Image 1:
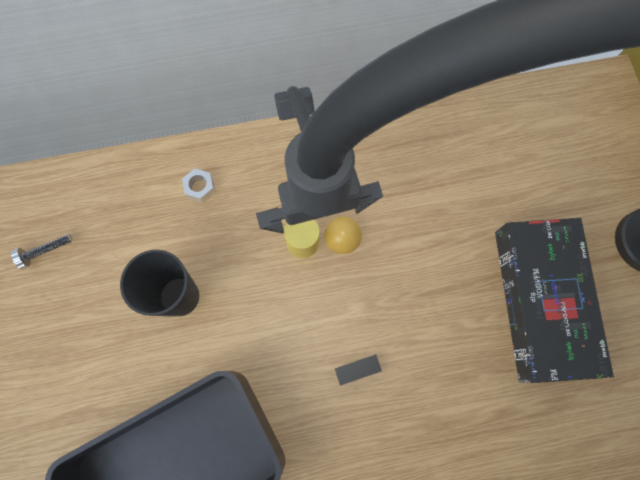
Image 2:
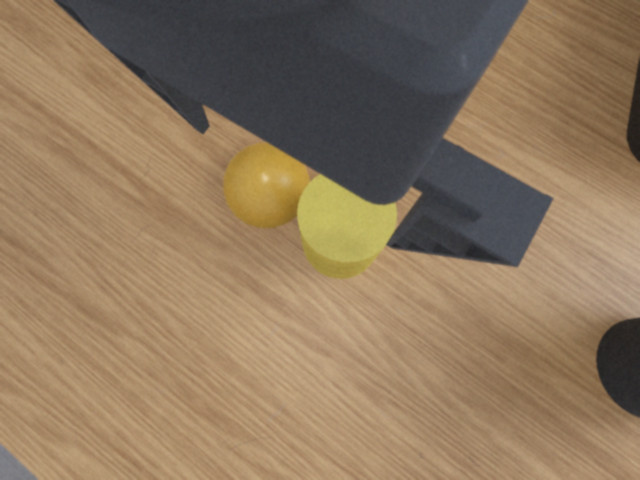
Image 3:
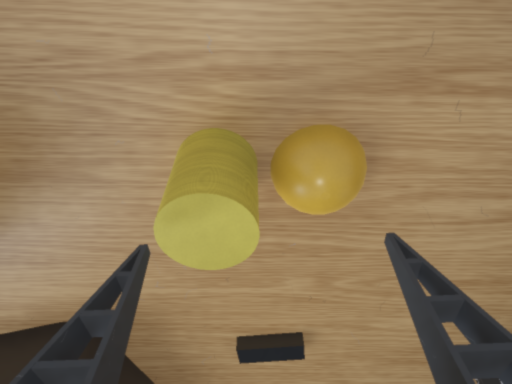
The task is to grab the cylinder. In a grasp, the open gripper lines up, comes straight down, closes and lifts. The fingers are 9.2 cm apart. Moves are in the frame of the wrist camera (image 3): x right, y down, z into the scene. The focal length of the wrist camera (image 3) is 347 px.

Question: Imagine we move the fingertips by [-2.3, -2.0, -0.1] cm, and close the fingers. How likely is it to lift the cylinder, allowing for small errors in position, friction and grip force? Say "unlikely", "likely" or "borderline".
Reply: unlikely
